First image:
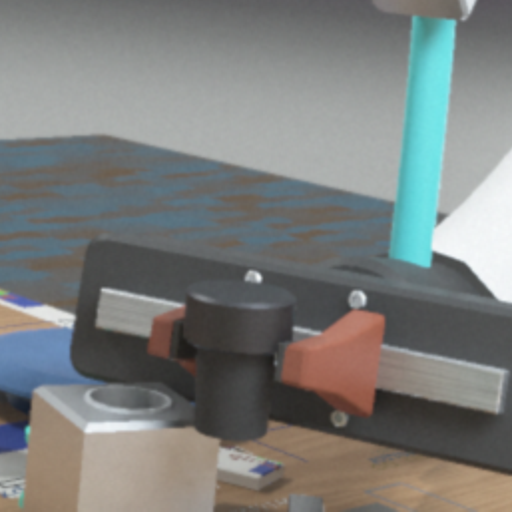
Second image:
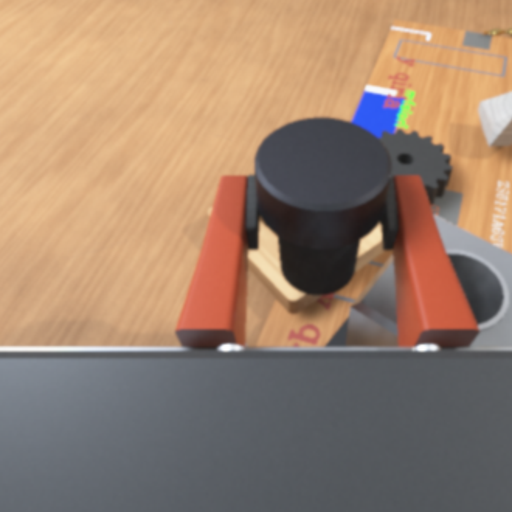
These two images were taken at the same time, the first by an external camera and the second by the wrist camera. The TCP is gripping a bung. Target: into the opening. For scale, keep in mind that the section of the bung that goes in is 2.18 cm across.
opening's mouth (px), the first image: (128, 397)
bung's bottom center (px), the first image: (230, 429)
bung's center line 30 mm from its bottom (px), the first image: (238, 322)
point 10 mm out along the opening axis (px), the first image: (131, 363)
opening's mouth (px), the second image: (459, 287)
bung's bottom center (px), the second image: (317, 264)
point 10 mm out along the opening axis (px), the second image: (467, 264)
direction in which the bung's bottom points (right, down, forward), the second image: [0.00, 0.70, 0.72]
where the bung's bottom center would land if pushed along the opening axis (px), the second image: (317, 264)
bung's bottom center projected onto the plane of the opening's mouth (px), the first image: (230, 430)
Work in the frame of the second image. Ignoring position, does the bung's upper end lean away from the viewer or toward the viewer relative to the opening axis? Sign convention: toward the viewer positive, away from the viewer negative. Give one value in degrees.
-1
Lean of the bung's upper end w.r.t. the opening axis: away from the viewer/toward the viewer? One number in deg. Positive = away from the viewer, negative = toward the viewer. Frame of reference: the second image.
1
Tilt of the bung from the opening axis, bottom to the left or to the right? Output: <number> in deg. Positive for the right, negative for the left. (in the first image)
1
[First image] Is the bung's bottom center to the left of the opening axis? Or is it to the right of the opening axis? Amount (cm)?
right, 2.96 cm
